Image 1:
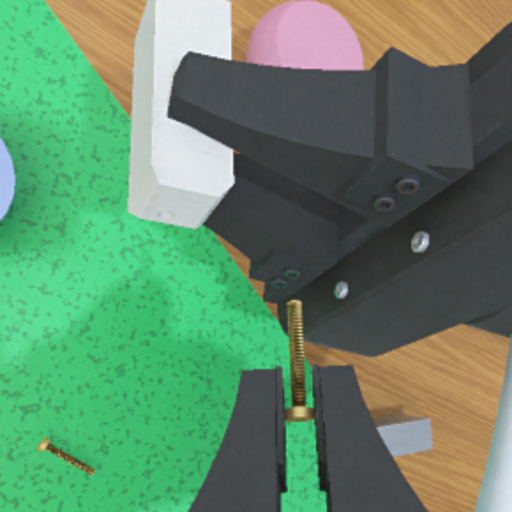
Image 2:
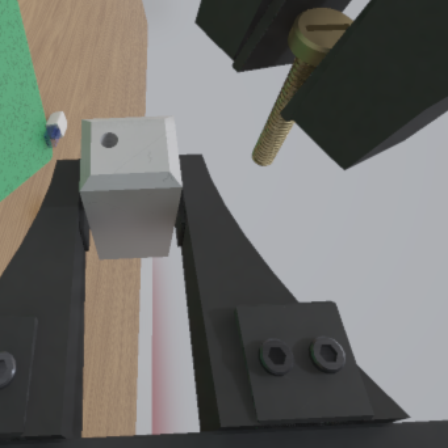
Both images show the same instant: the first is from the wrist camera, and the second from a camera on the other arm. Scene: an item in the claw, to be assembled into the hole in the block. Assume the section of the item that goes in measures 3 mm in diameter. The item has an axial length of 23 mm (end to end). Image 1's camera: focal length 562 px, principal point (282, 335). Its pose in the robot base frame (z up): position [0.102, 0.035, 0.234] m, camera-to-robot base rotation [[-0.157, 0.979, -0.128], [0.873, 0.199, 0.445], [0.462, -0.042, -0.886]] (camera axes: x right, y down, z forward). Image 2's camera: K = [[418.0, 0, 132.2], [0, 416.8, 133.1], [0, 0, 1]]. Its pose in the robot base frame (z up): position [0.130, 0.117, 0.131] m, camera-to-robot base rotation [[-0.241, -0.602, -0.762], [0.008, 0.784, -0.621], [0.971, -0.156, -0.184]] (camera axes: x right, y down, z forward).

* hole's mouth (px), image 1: (166, 215)
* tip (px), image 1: (294, 302)
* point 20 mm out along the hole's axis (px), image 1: (164, 297)
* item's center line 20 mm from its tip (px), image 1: (299, 403)
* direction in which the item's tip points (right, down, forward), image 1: [-0.04, -0.96, 0.28]
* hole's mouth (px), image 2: (109, 140)
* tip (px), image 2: (262, 157)
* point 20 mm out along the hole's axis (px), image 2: (101, 78)
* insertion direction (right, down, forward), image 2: [0.01, 0.54, 0.84]
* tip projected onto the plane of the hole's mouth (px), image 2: (227, 225)
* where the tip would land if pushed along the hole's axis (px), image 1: (288, 186)
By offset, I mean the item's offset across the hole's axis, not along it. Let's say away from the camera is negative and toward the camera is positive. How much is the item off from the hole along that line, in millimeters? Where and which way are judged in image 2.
+15.5 mm
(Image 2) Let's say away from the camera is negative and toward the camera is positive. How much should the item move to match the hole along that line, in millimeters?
-15.5 mm
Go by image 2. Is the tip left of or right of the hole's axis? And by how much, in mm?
right, 25.1 mm
